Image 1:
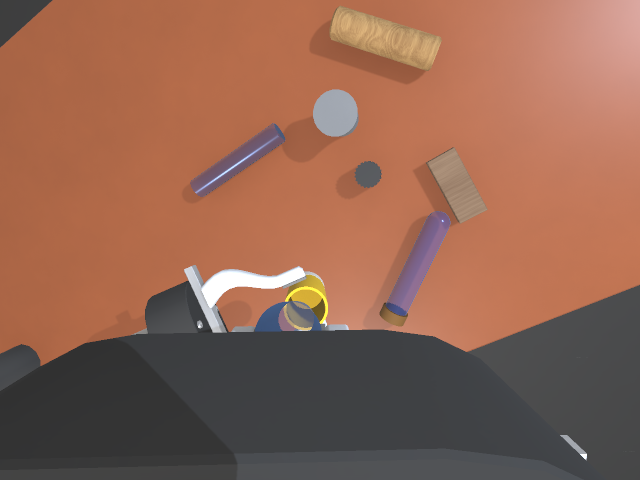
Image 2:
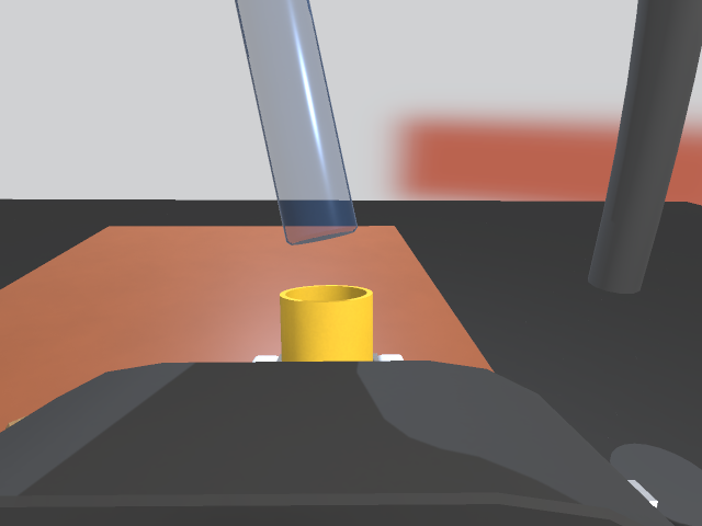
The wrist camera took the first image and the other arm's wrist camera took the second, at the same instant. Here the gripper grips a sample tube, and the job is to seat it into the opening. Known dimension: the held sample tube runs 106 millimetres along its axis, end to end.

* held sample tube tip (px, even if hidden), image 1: (296, 319)
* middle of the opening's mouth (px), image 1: (305, 308)
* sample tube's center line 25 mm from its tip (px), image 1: (295, 321)
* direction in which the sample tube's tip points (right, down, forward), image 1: [-0.04, 0.16, 0.99]
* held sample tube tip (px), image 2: (322, 238)
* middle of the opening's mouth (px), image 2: (326, 292)
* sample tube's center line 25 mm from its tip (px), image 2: (304, 152)
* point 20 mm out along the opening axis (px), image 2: (325, 226)
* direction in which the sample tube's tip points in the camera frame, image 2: [0.21, 0.98, 0.01]
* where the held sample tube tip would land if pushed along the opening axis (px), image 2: (323, 296)
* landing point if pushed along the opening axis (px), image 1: (297, 311)

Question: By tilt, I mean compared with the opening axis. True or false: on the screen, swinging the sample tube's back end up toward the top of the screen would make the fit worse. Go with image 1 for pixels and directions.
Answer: True

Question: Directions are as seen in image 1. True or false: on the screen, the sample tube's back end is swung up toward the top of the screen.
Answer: True

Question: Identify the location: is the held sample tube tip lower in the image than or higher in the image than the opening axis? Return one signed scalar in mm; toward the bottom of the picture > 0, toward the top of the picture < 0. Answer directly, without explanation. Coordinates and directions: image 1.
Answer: 1.9

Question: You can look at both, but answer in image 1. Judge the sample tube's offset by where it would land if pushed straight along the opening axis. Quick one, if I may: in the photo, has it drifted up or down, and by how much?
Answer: Down, 1.9 mm

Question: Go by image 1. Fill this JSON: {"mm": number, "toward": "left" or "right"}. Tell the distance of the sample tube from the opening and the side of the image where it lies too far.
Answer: {"mm": 5.3, "toward": "left"}

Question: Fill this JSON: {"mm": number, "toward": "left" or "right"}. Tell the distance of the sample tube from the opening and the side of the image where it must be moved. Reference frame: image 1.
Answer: {"mm": 5.3, "toward": "right"}

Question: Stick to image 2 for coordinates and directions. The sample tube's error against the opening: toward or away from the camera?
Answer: Toward

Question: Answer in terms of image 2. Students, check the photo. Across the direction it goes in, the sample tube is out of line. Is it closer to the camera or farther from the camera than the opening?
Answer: Closer
